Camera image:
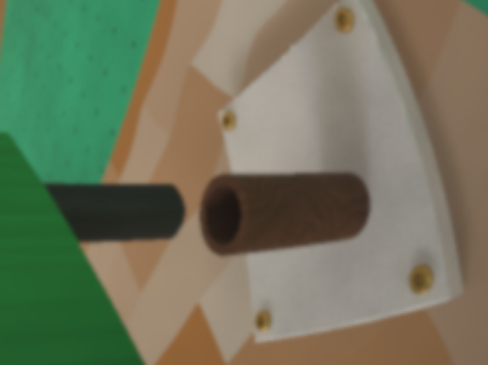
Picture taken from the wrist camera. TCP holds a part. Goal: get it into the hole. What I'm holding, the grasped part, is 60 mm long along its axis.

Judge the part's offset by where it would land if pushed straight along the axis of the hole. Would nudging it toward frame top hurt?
Yes
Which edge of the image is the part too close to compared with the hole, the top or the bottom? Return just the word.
top
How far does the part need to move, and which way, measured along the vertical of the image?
0.9 mm toward the bottom
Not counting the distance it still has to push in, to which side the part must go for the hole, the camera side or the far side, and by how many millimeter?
To the far side, 5.7 mm.
